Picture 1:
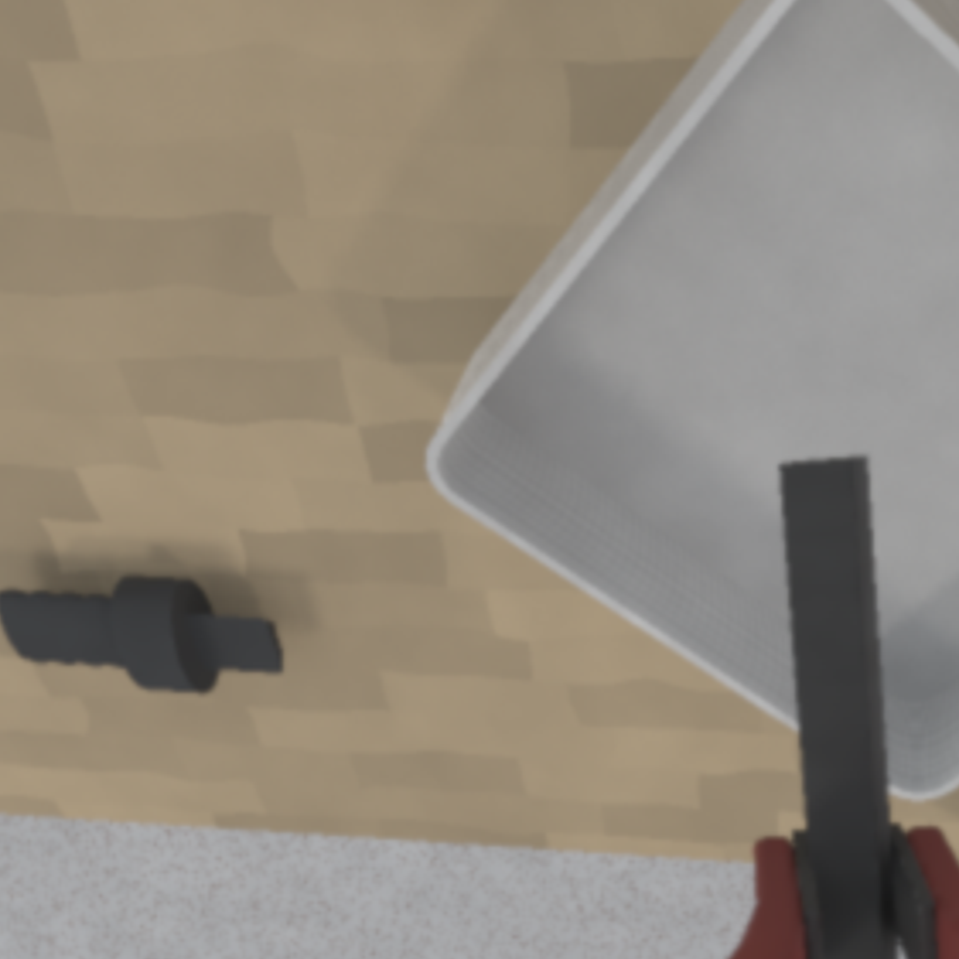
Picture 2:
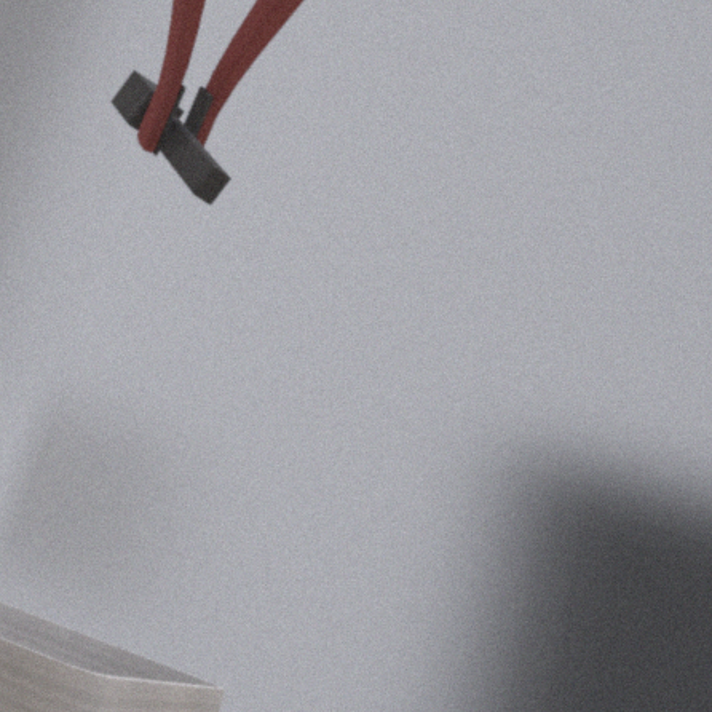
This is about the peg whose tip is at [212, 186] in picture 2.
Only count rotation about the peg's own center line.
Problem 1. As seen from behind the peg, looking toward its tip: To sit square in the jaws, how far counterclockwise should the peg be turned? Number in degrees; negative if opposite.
-14.4
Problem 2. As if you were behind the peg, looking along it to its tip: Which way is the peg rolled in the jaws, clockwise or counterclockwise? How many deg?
14.4 deg counterclockwise
